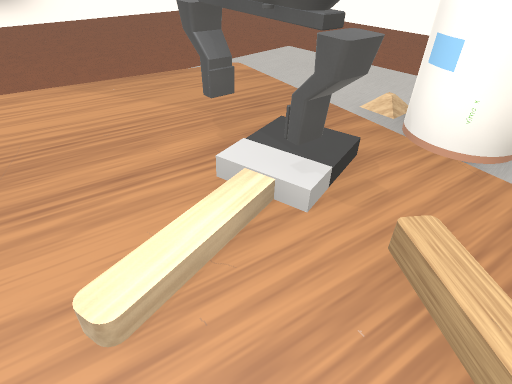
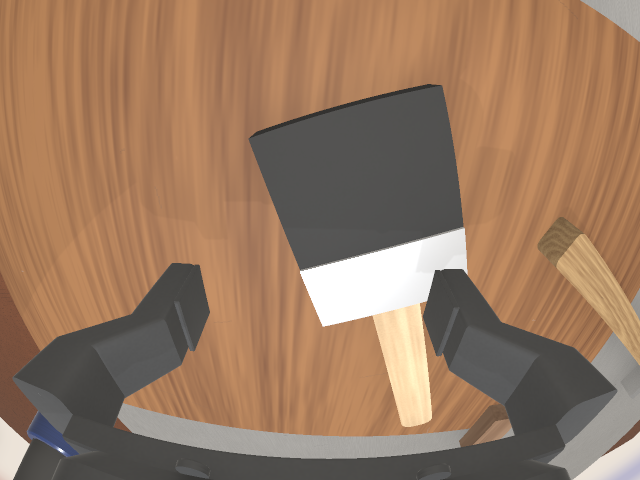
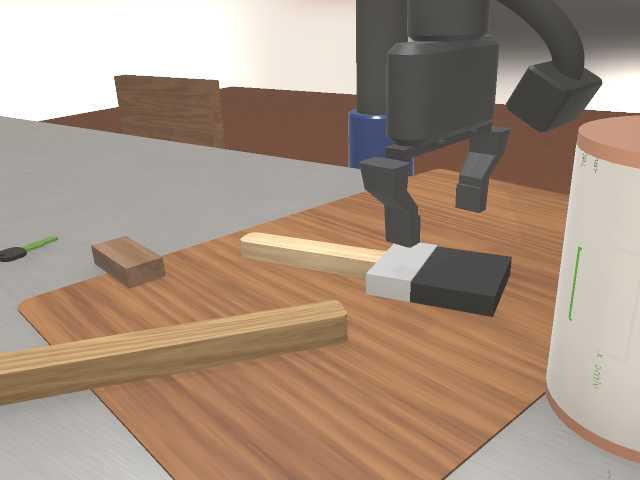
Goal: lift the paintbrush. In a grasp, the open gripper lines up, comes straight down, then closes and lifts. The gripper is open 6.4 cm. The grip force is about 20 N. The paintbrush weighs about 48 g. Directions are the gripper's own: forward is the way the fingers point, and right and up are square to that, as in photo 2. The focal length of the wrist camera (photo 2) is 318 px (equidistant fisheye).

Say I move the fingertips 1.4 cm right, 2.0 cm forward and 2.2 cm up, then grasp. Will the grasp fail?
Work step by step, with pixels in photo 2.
Open fingertips: (257, 190) and (462, 198)
Their height above the table: 1.0 cm
Way in: a finger hits the paintbrush at (460, 224).
Answer: Yes

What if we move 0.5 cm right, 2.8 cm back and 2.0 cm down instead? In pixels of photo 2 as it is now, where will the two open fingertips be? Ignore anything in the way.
(211, 412) and (452, 412)

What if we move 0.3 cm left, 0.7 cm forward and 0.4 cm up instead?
(200, 264) and (416, 269)

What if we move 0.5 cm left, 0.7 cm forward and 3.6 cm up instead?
(175, 160) and (425, 163)

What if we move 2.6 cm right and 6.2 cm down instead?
(299, 409) and (449, 403)

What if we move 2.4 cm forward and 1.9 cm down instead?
(232, 290) and (401, 294)

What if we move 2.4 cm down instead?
(219, 345) and (412, 349)
